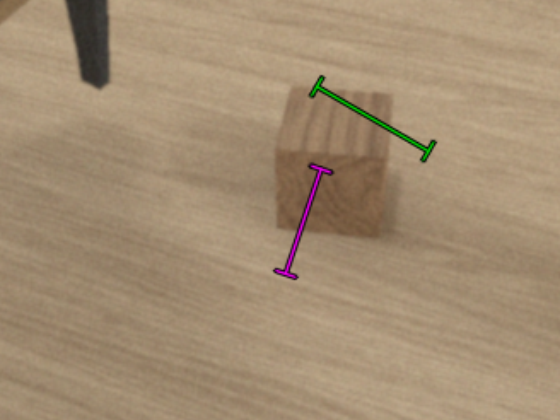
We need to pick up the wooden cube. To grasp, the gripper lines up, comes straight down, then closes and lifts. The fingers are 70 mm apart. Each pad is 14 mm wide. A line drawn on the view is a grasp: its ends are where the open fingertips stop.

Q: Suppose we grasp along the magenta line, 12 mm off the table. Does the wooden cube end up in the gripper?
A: No
